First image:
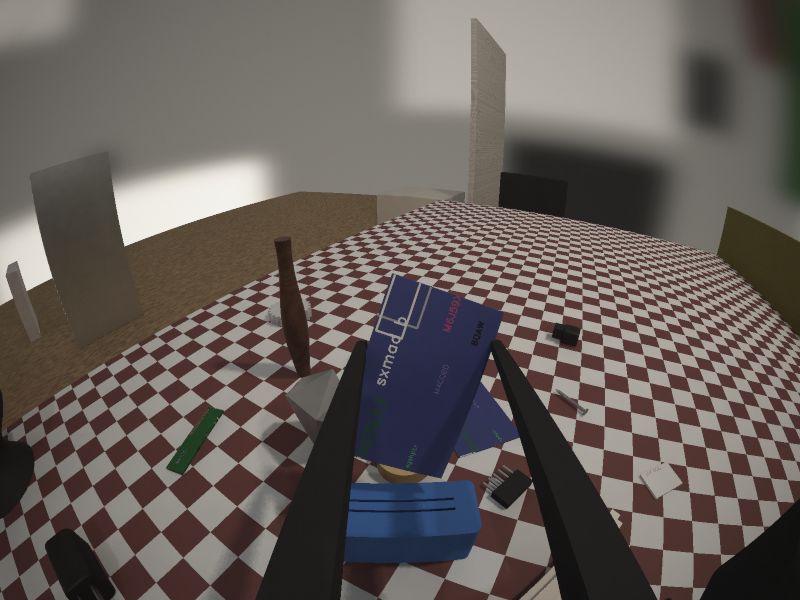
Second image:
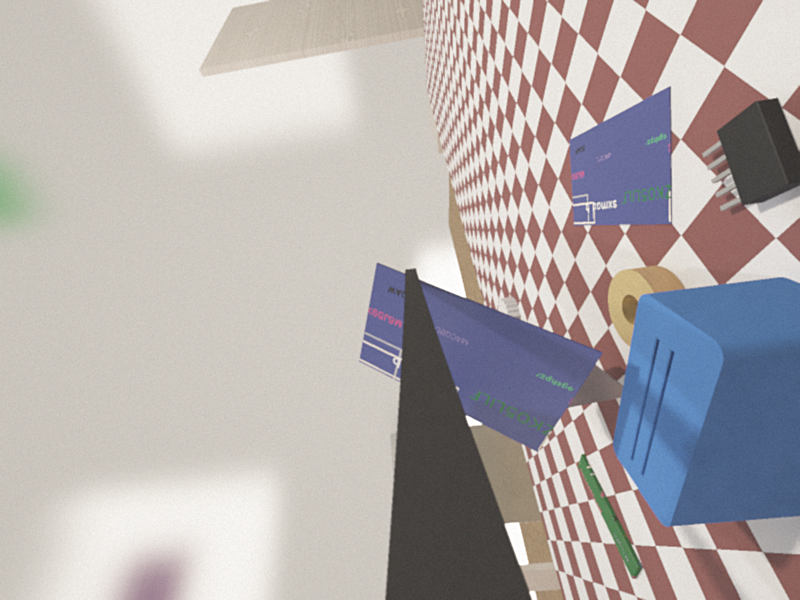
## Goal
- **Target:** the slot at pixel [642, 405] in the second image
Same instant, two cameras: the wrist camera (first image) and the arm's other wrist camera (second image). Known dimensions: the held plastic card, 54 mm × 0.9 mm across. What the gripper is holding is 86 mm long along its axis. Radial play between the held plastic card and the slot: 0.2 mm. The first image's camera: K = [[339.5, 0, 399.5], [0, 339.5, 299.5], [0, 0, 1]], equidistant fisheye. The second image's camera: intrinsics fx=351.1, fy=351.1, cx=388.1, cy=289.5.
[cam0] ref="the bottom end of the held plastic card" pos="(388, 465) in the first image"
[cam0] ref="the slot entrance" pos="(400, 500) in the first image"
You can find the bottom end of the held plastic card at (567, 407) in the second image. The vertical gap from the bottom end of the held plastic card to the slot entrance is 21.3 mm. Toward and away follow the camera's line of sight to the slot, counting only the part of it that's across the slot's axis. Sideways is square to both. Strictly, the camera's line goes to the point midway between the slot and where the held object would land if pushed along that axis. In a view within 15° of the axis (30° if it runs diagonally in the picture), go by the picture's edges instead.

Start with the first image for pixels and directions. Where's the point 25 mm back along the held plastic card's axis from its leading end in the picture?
(405, 420)
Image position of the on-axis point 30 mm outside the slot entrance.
(400, 468)
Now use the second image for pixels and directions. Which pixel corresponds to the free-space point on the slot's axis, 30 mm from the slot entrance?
(552, 415)
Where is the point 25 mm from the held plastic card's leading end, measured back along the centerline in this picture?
(501, 377)
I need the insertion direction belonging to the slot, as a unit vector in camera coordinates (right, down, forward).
[0.99, -0.13, -0.07]
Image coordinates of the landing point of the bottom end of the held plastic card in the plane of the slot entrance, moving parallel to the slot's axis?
(626, 401)
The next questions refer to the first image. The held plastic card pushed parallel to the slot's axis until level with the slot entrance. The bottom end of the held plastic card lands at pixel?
(389, 488)
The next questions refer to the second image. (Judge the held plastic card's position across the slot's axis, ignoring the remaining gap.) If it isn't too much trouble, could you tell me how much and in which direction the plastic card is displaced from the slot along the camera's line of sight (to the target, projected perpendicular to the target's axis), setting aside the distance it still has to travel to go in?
9.2 mm away from the camera
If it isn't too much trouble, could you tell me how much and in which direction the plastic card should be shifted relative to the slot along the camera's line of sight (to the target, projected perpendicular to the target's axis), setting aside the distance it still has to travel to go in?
9.2 mm toward the camera
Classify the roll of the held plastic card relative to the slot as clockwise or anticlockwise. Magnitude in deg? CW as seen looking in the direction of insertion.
1.0 degrees clockwise
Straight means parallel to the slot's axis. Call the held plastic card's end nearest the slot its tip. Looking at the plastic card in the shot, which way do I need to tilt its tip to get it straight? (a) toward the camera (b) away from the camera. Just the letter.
b
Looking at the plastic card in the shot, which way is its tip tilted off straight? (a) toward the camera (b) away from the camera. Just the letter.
a
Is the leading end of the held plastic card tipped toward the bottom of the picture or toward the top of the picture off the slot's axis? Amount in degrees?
32.7 degrees down
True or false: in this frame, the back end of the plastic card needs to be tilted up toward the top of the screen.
False
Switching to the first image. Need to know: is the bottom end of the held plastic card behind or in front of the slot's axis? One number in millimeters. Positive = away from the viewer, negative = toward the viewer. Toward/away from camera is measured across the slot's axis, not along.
+7.8
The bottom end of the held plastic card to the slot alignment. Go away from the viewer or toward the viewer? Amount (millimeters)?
7.8 mm toward
